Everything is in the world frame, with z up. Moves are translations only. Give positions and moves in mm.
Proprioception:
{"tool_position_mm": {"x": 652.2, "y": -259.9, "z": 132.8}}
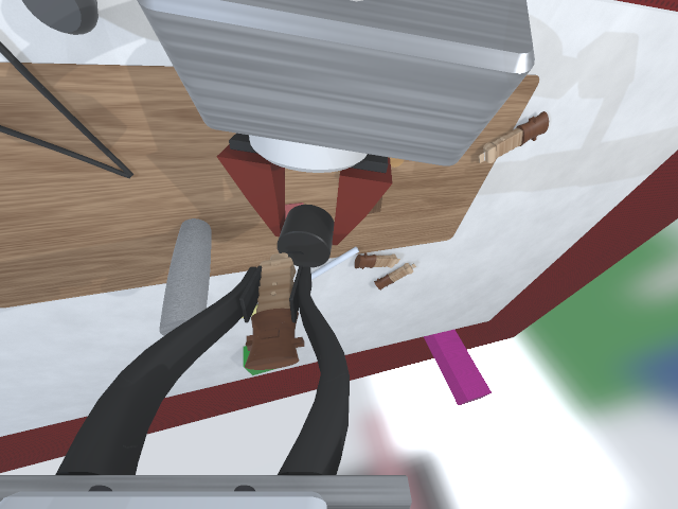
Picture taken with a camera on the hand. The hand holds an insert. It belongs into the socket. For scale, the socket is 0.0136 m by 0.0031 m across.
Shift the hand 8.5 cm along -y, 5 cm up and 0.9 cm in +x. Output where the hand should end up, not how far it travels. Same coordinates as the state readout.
{"x": 661.2, "y": -344.9, "z": 182.8}
